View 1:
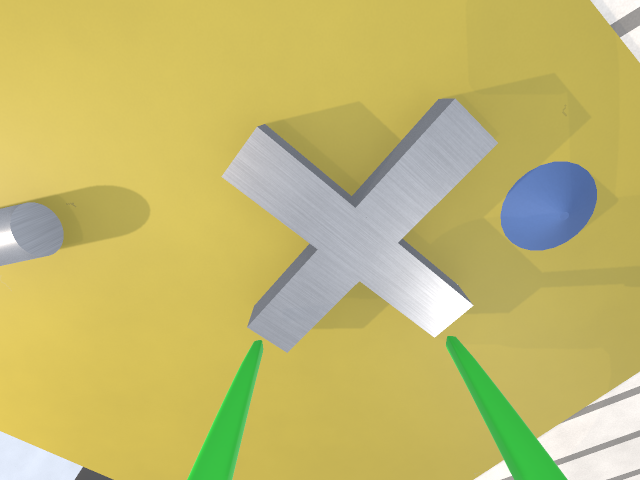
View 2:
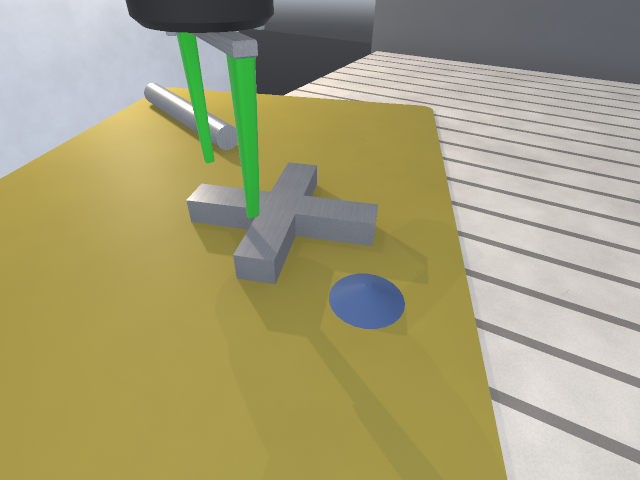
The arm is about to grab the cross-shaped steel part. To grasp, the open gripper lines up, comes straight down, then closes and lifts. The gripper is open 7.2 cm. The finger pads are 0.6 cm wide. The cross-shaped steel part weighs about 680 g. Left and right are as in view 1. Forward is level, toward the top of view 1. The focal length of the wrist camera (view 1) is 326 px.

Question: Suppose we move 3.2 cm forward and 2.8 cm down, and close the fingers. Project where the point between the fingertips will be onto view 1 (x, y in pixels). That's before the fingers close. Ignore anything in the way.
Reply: [351, 240]

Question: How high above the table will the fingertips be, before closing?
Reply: 0.9 cm

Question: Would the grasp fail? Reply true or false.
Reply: false

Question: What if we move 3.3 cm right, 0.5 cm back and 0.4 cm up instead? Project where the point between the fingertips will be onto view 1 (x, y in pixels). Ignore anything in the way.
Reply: [440, 361]

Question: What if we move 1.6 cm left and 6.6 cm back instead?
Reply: [315, 455]
